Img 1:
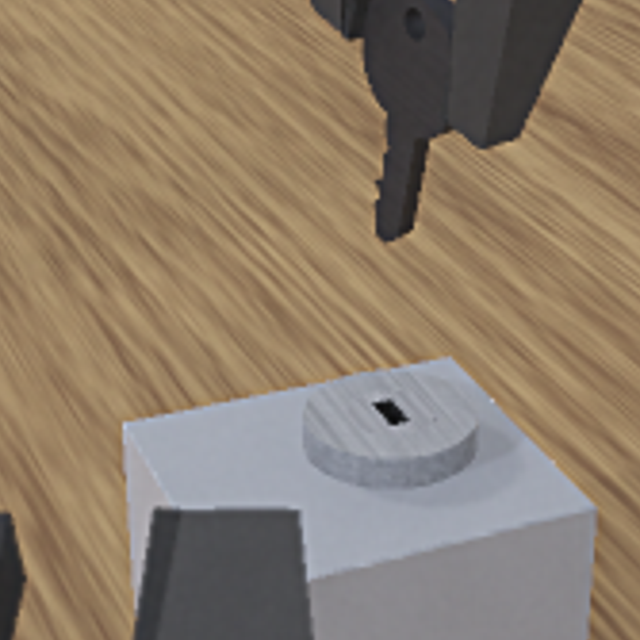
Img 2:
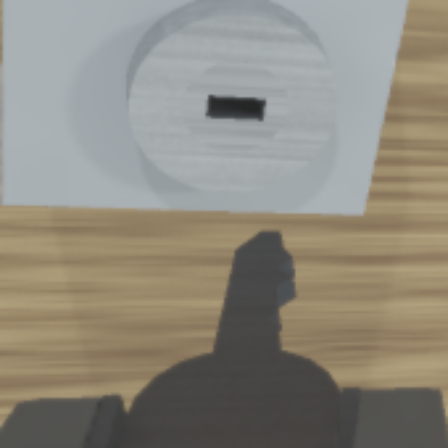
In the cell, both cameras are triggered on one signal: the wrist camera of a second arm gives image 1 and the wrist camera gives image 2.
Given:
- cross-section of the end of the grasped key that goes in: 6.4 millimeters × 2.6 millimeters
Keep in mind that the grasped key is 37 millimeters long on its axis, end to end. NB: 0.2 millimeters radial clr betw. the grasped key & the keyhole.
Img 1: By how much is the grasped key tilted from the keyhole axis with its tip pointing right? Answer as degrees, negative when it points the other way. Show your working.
Tip at [388, 237]
30 mm back along its center line: [422, 43]
If it were straight, that would be at [390, 19]
The difference has a component of 32.0 px right
At about 8.1 px/mm, that's 32.0 / 8.1 = 4.0 mm
Its rear end leans asin(4.0 / 30) = 8° that way, so its tip points left
Answer: -8

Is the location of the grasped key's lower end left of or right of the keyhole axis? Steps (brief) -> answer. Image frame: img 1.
Tip at [388, 237], keyhole at [390, 412]
Gap along the axis ≈ 26.7 mm
Pushed straight in, it lands at [386, 411]
Its miss has a component of 4.8 px left
Scale that way ≈ 7.19 px/mm
Offset = 4.8 / 7.19 = 0.7 mm
Answer: left

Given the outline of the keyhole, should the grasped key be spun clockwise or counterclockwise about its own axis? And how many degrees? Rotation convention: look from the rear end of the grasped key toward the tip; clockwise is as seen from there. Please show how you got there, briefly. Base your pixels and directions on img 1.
Across its tip, its midline runs from [380, 240] to [395, 234]
Matched to the keyhole, that would run from [379, 238] to [396, 236]
So it's rolled about 14° counterclockwise
Answer: clockwise, 14°

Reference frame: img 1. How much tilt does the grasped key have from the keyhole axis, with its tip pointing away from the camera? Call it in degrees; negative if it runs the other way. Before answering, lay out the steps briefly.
If it were straight, the grasped key would be seen about 65° from end-on
It's seen about 53° from end-on
Its rear end leans 65 - 53 = 12° toward the camera, so its tip points away from the camera
Answer: 12
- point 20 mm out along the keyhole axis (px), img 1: [392, 283]
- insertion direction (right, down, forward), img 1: [-0.03, 0.89, 0.46]
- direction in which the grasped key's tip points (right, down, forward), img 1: [-0.17, 0.76, 0.63]
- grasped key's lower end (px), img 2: [272, 240]
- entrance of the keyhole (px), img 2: [236, 107]
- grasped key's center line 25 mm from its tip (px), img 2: [239, 415]
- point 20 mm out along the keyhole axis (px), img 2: [258, 206]
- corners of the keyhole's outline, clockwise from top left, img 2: [208, 94], [266, 98], [263, 120], [205, 117]
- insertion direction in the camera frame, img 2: [-0.28, -0.62, 0.74]
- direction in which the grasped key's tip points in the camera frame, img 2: [-0.03, -0.62, 0.78]
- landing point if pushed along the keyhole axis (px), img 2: [240, 104]
